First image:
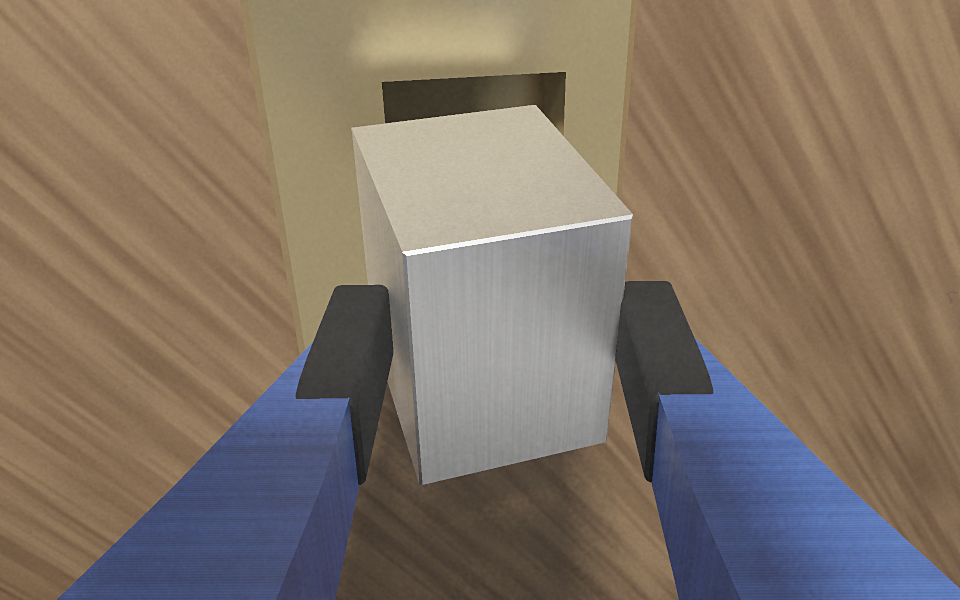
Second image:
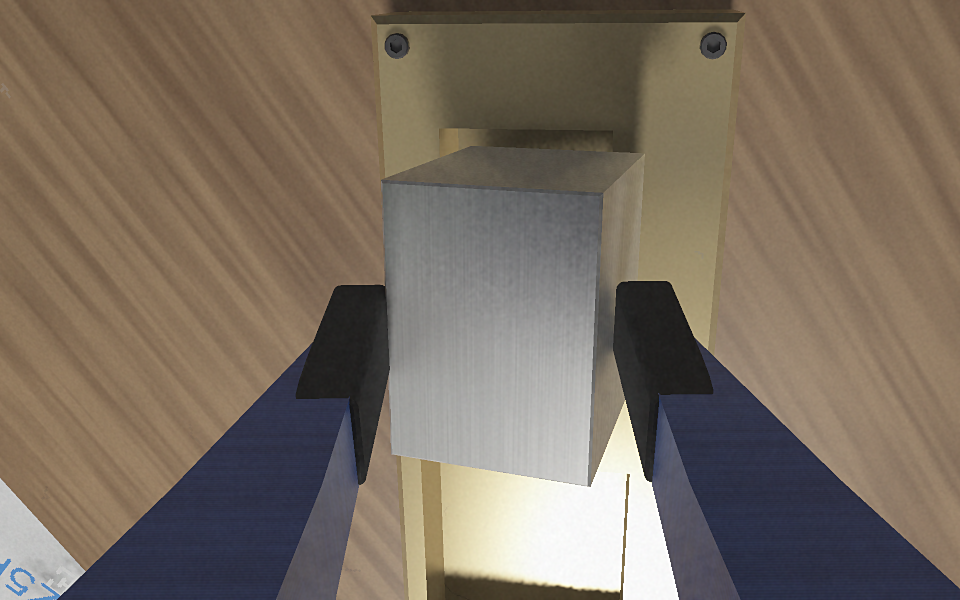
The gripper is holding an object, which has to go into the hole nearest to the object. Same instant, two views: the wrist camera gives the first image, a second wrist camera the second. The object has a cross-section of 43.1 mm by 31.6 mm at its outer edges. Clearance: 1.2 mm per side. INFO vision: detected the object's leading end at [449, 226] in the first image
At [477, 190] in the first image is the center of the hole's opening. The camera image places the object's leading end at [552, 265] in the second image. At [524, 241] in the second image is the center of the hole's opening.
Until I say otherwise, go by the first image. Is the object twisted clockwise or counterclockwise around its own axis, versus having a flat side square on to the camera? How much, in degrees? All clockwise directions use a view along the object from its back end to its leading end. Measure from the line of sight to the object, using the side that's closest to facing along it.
22° clockwise
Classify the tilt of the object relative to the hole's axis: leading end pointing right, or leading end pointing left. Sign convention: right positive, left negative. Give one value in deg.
-9
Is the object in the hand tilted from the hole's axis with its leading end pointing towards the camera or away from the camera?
Towards
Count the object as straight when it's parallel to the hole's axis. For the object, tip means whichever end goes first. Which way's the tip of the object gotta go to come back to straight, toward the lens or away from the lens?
Away
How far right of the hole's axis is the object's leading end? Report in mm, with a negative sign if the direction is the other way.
-7
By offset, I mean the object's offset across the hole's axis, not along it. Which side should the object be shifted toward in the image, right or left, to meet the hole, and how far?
Right, 7 mm
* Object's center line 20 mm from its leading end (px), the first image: [480, 286]
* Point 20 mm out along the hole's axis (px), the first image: [490, 238]
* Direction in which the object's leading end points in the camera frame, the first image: [-0.29, -0.56, 0.78]
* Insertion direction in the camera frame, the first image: [-0.13, -0.53, 0.84]
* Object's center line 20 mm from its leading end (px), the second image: [523, 296]
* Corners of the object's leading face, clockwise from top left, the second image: [474, 147], [642, 155], [629, 381], [475, 361]
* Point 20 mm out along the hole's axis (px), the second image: [512, 274]
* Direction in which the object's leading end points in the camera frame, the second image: [0.31, -0.28, 0.91]
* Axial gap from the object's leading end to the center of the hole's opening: 14 mm
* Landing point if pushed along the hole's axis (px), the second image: [558, 243]
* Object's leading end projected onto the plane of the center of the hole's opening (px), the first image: [442, 192]
